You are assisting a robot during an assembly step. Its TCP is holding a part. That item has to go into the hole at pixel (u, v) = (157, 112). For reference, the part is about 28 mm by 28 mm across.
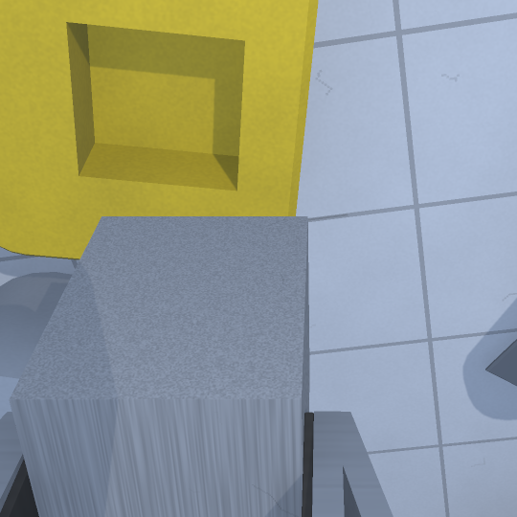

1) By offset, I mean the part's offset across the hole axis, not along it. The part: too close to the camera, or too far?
Too far
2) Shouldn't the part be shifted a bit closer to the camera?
Yes
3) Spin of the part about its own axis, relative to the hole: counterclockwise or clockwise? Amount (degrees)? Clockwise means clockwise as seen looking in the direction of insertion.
6° counterclockwise
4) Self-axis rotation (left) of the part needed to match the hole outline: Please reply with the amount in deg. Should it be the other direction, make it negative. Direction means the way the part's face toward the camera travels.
-6
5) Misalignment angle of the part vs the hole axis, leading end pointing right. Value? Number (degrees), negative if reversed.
2
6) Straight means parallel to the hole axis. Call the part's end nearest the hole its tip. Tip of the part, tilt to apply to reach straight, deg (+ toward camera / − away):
5°
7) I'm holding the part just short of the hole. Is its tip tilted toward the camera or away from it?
Away from the camera.
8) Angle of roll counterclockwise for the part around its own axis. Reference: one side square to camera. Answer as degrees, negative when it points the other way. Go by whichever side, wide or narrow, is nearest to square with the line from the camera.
14
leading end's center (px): (212, 302)
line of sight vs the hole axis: 28°
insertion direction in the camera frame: [0.00, -0.59, 0.81]
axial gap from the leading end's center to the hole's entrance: 34.9 mm
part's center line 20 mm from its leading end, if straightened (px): (194, 403)
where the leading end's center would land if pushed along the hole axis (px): (233, 179)
